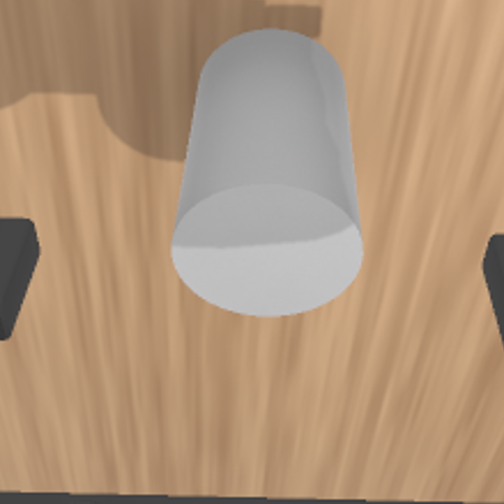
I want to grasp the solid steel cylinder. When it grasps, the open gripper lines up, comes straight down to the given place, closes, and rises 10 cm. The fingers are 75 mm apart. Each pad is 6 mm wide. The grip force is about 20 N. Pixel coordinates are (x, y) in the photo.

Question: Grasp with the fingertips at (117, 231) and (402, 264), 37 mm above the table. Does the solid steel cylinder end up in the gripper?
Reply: No
